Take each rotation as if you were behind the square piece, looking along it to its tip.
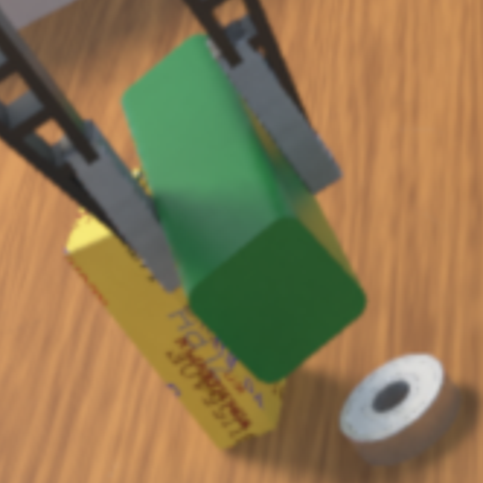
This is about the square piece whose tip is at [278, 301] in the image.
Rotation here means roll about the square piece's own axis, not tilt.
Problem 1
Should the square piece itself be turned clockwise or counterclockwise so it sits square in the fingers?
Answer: counterclockwise
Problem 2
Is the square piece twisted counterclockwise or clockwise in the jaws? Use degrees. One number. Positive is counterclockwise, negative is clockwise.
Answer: -6
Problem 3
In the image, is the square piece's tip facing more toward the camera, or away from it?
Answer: toward
